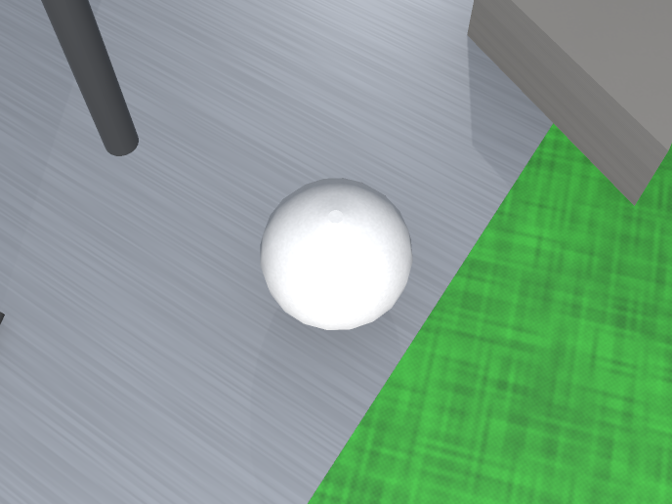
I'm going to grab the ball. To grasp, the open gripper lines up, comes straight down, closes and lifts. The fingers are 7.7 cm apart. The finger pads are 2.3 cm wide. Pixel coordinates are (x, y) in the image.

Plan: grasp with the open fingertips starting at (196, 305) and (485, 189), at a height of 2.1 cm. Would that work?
Yes.
